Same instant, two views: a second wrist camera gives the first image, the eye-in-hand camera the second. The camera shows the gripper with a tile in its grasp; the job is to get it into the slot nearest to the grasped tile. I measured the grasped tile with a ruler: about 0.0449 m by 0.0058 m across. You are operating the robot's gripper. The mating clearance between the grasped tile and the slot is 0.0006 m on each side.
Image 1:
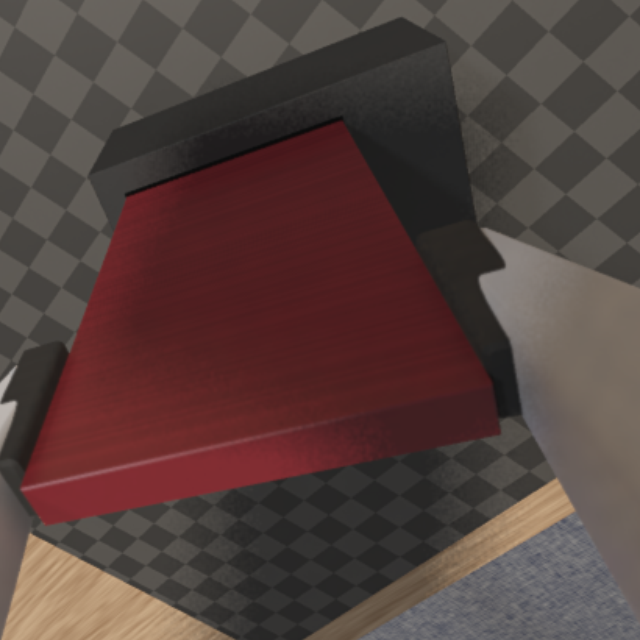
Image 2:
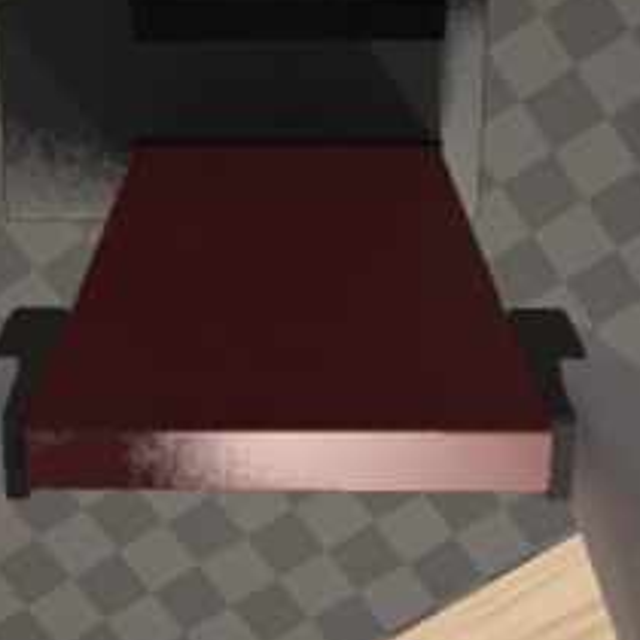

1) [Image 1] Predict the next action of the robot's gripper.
It's lined up and straight, so guide it straight in.
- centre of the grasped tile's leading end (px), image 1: (233, 173)
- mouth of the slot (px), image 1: (232, 171)
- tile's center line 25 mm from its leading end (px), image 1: (234, 222)
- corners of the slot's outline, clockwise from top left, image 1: (123, 193), (342, 115), (350, 148), (136, 221)
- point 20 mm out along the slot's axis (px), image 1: (233, 209)
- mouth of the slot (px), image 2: (288, 160)
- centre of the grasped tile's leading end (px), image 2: (287, 163)
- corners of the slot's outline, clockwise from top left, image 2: (134, 138), (443, 138), (441, 182), (135, 182)
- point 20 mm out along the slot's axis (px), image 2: (288, 206)
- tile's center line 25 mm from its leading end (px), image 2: (287, 223)
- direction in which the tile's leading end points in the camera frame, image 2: [0.01, -0.25, 0.97]
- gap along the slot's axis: 1.4 mm
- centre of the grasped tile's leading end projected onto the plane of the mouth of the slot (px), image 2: (287, 161)
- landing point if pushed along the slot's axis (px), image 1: (233, 171)
